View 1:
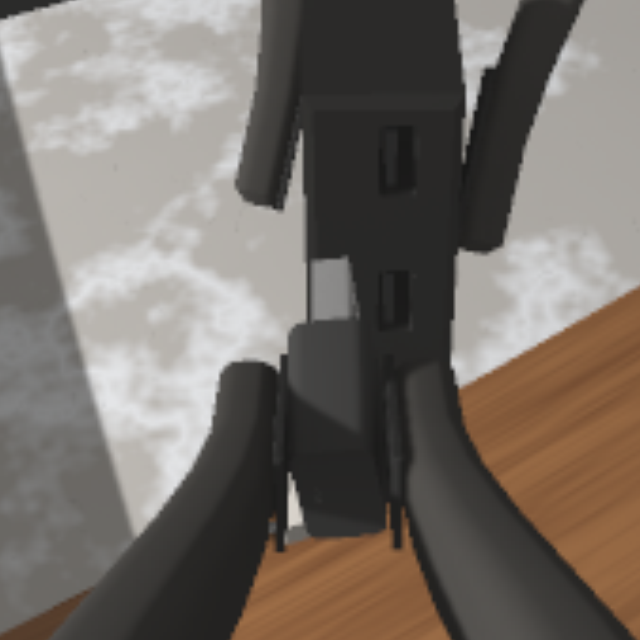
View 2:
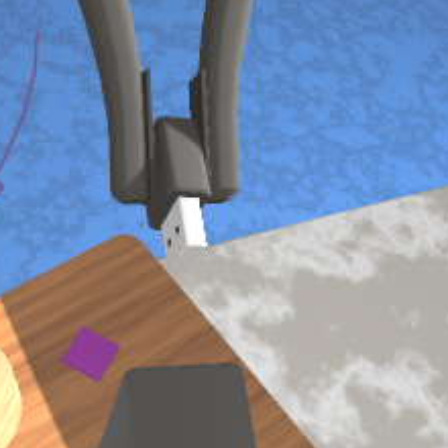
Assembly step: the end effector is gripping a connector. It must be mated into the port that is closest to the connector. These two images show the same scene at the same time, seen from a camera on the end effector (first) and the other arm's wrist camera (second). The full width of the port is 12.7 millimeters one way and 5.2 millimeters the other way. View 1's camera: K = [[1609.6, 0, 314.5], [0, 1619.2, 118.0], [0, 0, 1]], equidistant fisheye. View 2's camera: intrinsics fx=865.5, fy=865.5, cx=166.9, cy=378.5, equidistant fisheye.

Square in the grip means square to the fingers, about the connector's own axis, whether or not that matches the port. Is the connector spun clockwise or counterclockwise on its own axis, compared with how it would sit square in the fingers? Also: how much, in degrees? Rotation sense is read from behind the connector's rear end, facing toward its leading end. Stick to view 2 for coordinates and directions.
Counterclockwise, 8 deg
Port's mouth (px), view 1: (398, 161)
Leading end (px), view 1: (336, 292)
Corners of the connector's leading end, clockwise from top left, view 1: (311, 259), (348, 255), (361, 324), (326, 327)
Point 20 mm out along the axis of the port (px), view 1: (404, 263)
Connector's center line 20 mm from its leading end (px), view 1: (338, 415)
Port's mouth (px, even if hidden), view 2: (162, 383)
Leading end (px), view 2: (187, 260)
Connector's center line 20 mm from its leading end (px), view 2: (174, 181)
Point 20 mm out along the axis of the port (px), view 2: (149, 292)
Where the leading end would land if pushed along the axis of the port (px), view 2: (206, 378)
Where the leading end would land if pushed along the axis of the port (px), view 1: (335, 155)
